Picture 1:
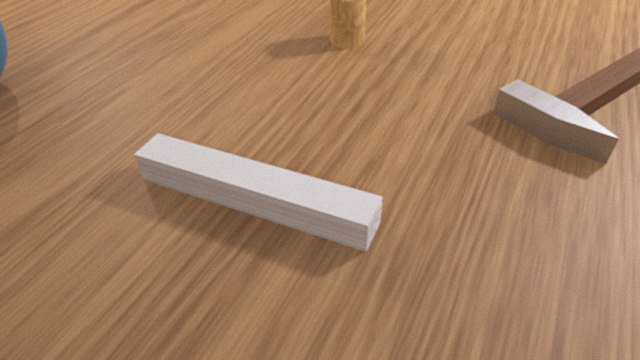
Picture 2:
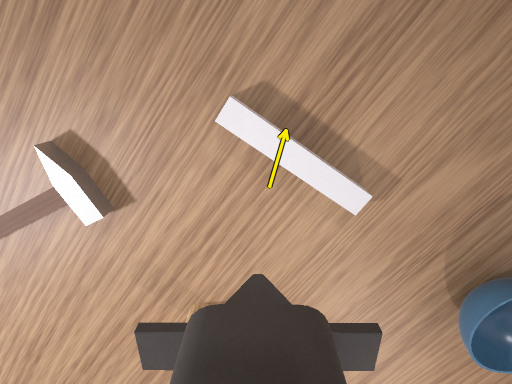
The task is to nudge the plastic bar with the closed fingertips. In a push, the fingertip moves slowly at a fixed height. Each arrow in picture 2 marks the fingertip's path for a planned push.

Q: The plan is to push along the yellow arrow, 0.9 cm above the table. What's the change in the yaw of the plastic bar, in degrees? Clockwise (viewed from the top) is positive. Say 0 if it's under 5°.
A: 21
